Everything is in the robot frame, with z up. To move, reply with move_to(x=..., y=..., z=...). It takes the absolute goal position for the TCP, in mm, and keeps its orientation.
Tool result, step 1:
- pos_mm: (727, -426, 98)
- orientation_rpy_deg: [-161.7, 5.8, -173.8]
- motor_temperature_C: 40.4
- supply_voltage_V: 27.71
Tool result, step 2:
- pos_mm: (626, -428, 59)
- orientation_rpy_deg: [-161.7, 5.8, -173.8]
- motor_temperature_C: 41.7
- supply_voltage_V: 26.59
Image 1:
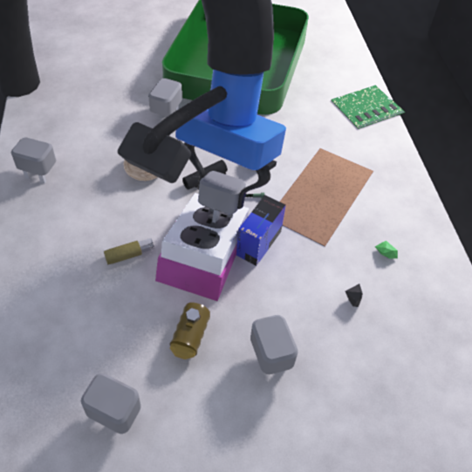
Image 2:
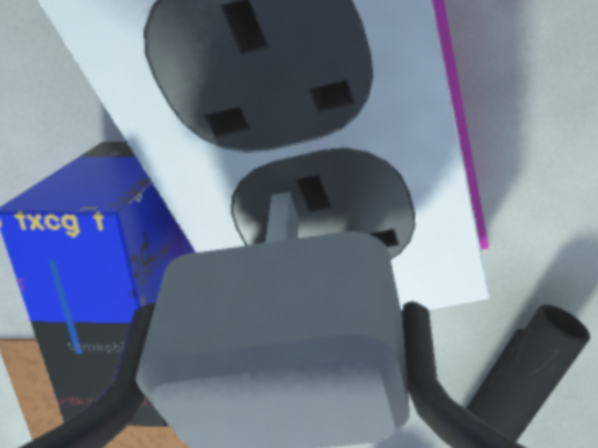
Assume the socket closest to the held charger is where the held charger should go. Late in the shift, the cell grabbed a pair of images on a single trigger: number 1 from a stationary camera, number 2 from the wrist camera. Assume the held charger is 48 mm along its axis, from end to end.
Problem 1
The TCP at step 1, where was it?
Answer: (727, -426, 98)
